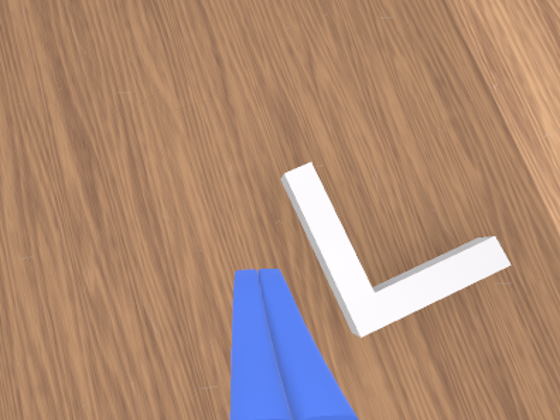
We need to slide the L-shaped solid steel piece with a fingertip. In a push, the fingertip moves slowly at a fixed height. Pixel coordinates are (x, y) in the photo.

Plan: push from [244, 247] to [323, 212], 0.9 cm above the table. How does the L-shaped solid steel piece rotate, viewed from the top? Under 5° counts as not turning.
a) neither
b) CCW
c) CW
c

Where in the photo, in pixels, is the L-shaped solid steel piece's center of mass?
[377, 260]
